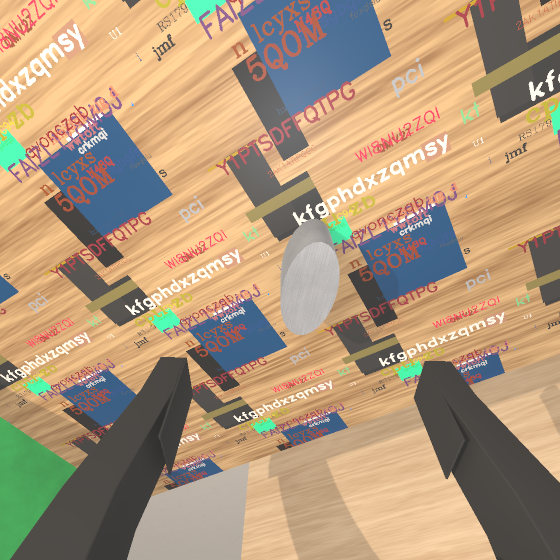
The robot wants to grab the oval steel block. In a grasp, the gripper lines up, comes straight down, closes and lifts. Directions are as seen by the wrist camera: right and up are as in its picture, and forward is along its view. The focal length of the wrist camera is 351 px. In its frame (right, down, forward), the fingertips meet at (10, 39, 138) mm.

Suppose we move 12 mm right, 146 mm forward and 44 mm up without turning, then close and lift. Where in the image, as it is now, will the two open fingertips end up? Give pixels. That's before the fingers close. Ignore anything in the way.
(251, 273) and (362, 274)

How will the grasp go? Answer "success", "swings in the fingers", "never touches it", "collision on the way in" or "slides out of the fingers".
success
